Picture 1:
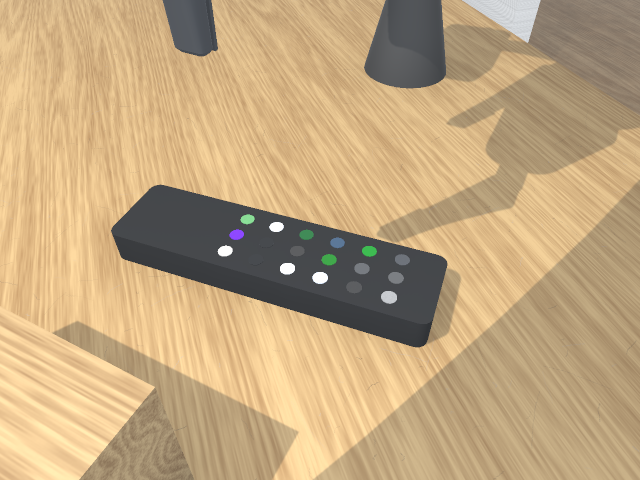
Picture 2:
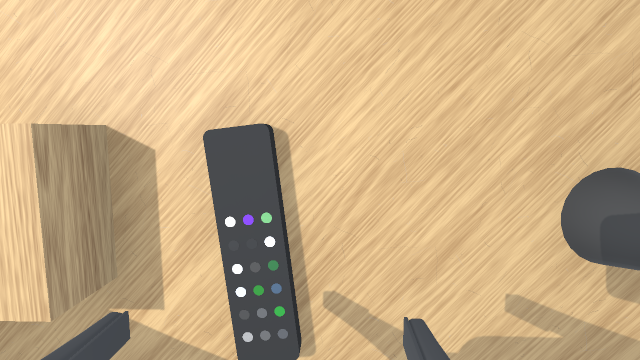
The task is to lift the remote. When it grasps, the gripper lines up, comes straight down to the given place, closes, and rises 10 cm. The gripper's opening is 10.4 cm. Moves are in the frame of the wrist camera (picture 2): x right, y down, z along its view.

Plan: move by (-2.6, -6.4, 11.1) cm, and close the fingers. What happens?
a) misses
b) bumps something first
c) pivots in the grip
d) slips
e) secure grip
e

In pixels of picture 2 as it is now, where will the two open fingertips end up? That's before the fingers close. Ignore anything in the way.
(173, 166) and (328, 167)
